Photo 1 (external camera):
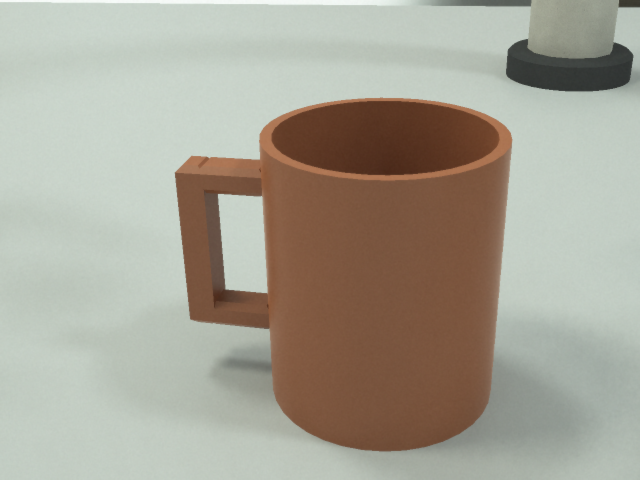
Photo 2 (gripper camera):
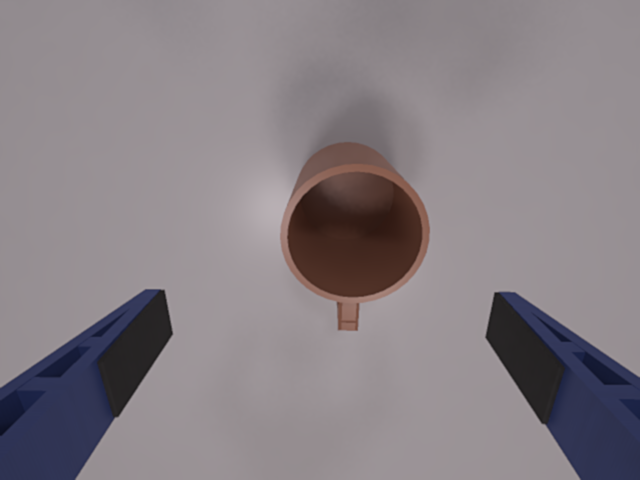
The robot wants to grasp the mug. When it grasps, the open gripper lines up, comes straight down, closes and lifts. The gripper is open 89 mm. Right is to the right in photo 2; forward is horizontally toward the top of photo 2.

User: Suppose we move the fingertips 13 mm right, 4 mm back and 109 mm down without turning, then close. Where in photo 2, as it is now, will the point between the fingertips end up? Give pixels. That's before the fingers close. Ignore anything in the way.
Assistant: (351, 212)

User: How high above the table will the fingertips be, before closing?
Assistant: 55 mm

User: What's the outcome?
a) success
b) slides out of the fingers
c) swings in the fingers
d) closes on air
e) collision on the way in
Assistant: a

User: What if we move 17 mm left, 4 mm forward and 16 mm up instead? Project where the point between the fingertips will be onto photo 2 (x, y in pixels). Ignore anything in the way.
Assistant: (254, 339)

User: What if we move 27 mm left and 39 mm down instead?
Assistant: (257, 255)

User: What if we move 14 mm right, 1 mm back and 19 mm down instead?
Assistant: (370, 285)

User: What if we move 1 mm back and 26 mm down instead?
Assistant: (327, 273)

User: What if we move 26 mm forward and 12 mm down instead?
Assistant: (328, 213)

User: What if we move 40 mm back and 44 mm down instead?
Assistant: (327, 335)

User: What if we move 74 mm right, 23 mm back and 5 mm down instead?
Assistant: (563, 371)

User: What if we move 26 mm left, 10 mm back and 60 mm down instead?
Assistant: (269, 256)
